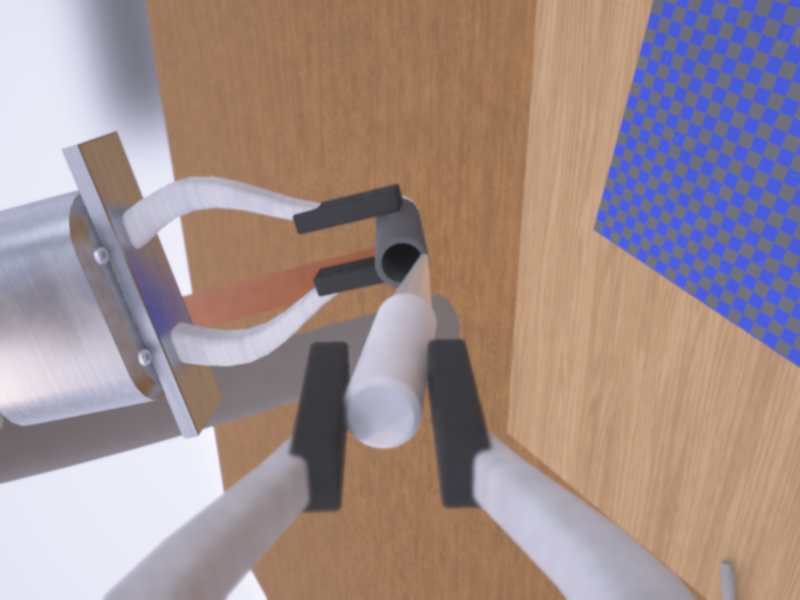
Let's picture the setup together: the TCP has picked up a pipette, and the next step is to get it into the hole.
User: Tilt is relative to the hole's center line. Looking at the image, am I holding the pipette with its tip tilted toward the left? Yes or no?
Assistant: No

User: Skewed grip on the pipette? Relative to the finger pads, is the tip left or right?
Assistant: Right

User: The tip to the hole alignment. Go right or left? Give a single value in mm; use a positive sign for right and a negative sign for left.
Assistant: -6

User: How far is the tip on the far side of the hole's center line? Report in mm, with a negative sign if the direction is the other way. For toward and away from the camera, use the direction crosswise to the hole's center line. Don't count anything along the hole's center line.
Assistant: -1

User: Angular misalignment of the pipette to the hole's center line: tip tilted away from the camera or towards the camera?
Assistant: Away

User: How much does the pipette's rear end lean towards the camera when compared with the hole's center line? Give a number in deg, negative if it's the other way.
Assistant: 2
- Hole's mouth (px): (402, 262)
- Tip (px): (424, 257)
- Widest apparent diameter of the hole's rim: 42 px
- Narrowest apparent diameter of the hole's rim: 40 px
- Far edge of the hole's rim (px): (405, 282)
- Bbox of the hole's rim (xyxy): [381, 242, 423, 282]
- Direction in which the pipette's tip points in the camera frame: [0.11, -0.31, 0.94]

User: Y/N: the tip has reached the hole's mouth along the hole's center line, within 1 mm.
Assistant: Yes
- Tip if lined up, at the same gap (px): (402, 263)
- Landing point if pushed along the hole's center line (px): (424, 256)
